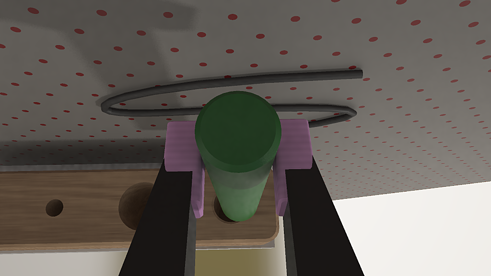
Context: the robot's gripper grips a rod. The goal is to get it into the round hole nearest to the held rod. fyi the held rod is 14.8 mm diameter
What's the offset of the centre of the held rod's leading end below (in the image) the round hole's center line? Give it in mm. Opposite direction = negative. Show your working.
Tip at (239,203), round hole at (230,204)
Gap along the axis ≈ 11.4 mm
Pushed straight in, it lands at (239,206)
Its miss has a component of 2.5 px toward the bottom of the picture
Scale that way ≈ 2.31 px/mm
Offset = 2.5 / 2.31 = 1.1 mm
=> 1.1

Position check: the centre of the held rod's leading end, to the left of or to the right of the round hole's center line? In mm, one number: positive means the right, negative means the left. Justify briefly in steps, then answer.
Tip at (239,203), round hole at (230,204)
Gap along the axis ≈ 11.4 mm
Pushed straight in, it lands at (239,206)
Its miss has a component of 8.7 px to the right
Scale that way ≈ 2.29 px/mm
Offset = 8.7 / 2.29 = 3.8 mm
=> 3.8

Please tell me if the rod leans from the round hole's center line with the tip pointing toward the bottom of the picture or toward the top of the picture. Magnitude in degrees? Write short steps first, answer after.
Tip at (239,203)
50 mm back along its center line: (239,177)
If it were straight, that would be at (239,177)
The difference has a component of 0.0 px toward the bottom of the picture
At about 3.59 px/mm, that's 0.0 / 3.59 = 0.0 mm
Its back end leans asin(0.0 / 50) = 0° that way
=> 0°

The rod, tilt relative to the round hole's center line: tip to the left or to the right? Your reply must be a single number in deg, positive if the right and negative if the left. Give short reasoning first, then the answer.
Tip at (239,203)
50 mm back along its center line: (239,177)
If it were straight, that would be at (239,177)
The difference has a component of 0.0 px to the left
At about 3.65 px/mm, that's 0.0 / 3.65 = 0.0 mm
Its back end leans asin(0.0 / 50) = 0° that way
=> 0

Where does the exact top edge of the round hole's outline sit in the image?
(231,187)

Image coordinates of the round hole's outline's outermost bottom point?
(230,221)

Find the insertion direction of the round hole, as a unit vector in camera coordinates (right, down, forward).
[-0.01, 0.31, 0.95]

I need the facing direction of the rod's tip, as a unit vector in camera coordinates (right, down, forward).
[-0.01, 0.31, 0.95]

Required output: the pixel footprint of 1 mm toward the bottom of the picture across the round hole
2.3
